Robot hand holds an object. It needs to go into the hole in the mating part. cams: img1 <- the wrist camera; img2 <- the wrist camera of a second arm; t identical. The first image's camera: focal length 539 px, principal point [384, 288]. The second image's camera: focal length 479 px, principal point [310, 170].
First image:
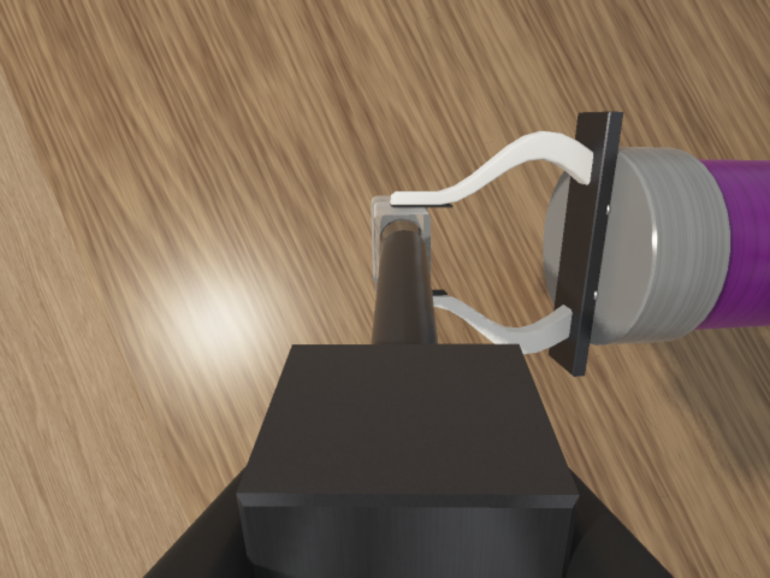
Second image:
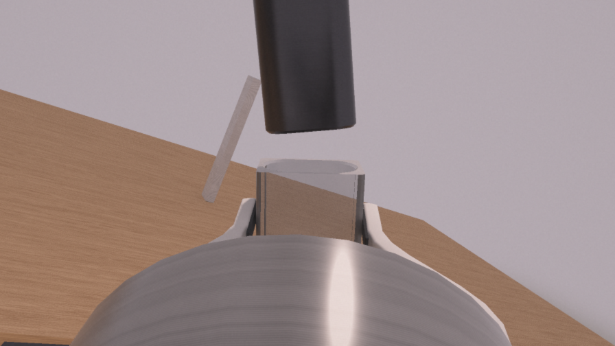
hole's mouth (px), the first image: [402, 260]
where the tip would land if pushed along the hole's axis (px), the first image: [402, 261]
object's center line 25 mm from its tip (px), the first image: [404, 301]
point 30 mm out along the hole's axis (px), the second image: [313, 69]
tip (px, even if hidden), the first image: [404, 270]

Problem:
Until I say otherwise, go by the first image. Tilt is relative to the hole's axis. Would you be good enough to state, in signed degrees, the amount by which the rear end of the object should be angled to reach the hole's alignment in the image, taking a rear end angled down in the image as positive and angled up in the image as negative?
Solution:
-6°
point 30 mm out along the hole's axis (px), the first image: [407, 285]
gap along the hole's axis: 11.7 mm
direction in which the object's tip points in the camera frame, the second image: [0.08, 0.98, 0.20]
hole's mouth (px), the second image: [310, 165]

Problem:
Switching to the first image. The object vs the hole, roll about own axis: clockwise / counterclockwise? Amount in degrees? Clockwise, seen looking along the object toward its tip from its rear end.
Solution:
0 degrees
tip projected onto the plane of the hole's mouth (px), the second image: [310, 165]
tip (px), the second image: [311, 129]

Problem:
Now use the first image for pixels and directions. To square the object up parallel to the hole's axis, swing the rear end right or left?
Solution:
right

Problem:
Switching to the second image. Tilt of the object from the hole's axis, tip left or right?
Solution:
right

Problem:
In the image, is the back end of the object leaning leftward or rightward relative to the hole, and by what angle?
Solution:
Leftward, 6°
